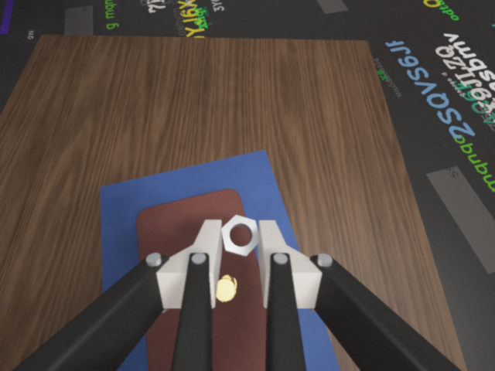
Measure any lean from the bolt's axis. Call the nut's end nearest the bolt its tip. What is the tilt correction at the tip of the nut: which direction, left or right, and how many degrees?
Right, 6°

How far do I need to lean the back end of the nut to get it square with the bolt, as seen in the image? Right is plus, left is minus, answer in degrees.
-6°

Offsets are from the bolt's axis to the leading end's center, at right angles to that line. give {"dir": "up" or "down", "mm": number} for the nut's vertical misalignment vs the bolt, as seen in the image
{"dir": "up", "mm": 23}

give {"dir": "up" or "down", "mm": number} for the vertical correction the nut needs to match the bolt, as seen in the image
{"dir": "down", "mm": 23}

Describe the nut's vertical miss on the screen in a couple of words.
Too far up

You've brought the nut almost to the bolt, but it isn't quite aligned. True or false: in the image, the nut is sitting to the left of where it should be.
False

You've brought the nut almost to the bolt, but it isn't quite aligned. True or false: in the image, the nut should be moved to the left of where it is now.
True

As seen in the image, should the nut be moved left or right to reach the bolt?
Left
